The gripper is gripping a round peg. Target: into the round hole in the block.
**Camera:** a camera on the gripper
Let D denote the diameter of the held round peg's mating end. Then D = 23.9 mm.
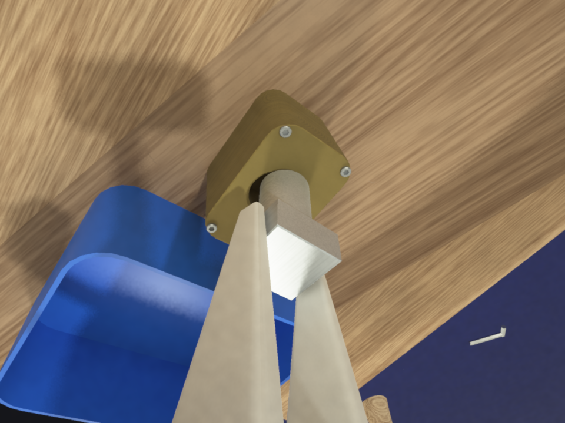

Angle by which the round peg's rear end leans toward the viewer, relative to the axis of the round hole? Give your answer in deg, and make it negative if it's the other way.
-2.9

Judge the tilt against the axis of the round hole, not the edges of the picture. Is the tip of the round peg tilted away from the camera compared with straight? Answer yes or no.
no

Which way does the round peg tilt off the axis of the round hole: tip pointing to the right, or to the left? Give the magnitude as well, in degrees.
9.5° right

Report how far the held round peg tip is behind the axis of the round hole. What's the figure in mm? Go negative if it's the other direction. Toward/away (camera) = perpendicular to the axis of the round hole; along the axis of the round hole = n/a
-3

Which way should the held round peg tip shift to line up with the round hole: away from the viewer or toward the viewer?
Away

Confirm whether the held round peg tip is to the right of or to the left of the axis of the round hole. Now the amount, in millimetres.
5 mm right
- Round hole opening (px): (274, 196)
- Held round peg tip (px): (284, 190)
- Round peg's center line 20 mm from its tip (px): (284, 217)
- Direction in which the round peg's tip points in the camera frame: [0.00, -0.64, 0.77]
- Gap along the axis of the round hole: 2 mm
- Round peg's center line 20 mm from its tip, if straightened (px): (291, 213)
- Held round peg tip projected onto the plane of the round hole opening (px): (283, 187)
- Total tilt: 9.9°
